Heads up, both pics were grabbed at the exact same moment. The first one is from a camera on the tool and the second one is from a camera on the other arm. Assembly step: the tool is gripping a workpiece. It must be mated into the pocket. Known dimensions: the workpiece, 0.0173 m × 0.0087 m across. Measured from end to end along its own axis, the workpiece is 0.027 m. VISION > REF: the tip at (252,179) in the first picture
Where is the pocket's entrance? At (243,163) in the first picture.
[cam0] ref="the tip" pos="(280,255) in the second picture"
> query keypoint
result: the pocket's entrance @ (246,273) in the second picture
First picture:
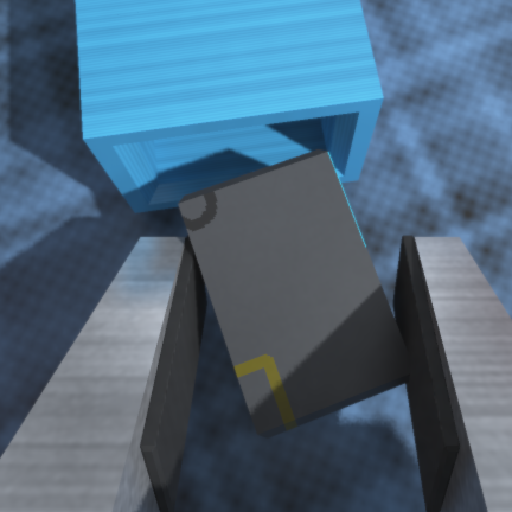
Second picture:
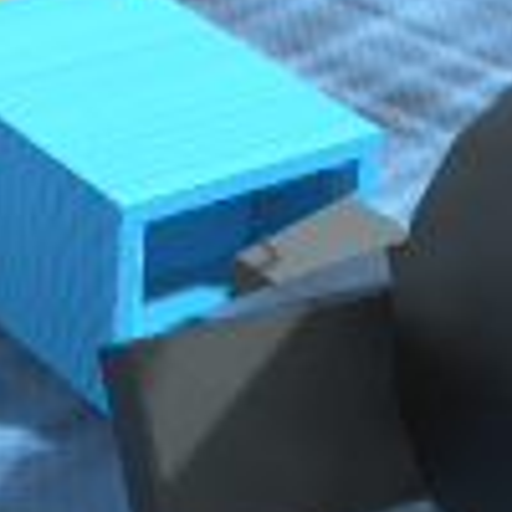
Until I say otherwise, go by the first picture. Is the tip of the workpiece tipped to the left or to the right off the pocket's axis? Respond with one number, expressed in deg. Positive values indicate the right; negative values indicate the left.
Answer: -11

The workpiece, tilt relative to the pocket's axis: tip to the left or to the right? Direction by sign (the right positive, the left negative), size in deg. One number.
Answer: -11

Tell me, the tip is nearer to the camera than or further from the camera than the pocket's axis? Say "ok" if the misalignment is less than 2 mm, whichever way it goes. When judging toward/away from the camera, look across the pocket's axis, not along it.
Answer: Nearer

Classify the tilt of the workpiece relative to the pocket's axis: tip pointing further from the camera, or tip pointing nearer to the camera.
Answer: Nearer

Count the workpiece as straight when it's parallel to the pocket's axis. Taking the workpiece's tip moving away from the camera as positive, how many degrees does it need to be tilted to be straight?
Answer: 8°
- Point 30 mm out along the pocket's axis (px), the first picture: (281,416)
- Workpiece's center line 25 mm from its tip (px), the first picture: (330,390)
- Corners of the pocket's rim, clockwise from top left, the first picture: (134,151), (340,122), (331,172), (160,197)
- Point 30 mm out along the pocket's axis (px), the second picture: (447,419)
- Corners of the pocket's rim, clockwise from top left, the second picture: (156,236), (344,179), (327,306), (147,368)
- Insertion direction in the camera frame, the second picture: [-0.59, -0.55, 0.59]
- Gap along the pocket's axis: 3.9 mm
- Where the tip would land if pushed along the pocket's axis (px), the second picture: (256,238)
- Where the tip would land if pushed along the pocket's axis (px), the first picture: (248,149)

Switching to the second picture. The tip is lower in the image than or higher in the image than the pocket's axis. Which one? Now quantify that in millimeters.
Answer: Higher, 3.3 mm
